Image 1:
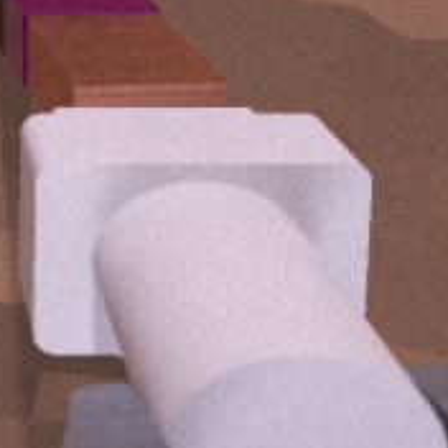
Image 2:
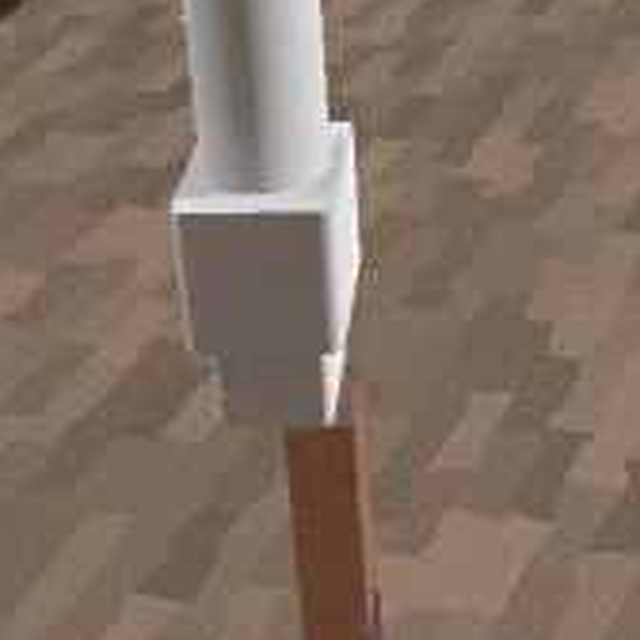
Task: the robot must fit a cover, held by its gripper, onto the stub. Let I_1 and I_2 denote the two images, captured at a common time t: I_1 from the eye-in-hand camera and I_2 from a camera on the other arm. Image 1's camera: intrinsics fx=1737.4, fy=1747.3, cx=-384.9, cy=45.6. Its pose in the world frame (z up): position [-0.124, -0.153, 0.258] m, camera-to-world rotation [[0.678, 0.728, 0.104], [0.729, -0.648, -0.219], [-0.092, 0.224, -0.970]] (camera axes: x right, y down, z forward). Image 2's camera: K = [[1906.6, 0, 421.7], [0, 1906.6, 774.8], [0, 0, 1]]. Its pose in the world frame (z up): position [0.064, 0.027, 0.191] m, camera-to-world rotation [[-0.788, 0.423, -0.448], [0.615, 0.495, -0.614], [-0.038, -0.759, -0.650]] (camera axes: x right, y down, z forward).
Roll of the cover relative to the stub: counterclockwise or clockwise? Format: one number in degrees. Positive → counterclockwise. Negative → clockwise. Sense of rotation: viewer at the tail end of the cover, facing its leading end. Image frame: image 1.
-1
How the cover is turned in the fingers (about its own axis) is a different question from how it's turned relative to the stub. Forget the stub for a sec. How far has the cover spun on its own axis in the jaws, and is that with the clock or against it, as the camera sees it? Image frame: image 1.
3 degrees with the clock
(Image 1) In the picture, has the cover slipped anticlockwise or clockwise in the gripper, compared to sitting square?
clockwise
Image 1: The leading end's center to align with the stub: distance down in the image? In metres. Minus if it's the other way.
-0.005
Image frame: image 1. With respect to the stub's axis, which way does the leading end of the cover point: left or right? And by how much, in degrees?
right, 3 deg
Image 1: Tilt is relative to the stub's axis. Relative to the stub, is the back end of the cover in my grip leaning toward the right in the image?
No
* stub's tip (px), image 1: (149, 124)
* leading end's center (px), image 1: (149, 169)
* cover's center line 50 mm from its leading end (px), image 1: (243, 345)
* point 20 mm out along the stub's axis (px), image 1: (191, 178)
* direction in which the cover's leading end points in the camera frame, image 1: [0.14, -0.22, 0.96]
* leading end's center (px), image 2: (284, 390)
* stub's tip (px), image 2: (322, 394)
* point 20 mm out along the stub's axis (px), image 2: (311, 250)
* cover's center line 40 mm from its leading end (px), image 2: (258, 78)
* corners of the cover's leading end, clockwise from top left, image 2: (240, 354), (345, 353), (332, 428), (219, 429)
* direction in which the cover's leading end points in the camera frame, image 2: [0.03, 0.79, 0.61]
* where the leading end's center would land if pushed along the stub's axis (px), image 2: (285, 394)
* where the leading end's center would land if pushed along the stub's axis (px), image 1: (148, 167)
